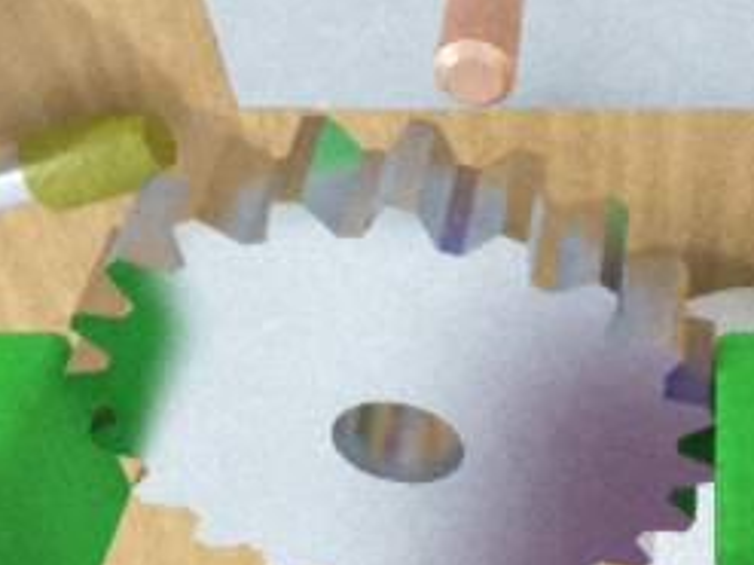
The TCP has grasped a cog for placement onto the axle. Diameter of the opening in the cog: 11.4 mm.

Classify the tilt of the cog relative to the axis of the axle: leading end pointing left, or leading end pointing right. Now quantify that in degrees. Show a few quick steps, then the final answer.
Leading end at (417, 359)
10 mm back along its center line: (397, 445)
If it were straight, that would be at (403, 446)
The difference has a component of 6.0 px left
At about 11.84 px/mm, that's 6.0 / 11.84 = 0.5 mm
Its tail end leans asin(0.5 / 10) = 3° that way, so its leading end points right
=> right, 3°
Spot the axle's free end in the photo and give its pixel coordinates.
(473, 81)
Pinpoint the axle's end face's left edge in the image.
(445, 75)
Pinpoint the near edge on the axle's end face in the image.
(477, 58)
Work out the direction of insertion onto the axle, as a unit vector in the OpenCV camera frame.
[0.00, -0.79, 0.61]
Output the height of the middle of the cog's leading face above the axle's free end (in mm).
41.5 mm
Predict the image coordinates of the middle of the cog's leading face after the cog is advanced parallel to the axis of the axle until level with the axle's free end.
(463, 74)
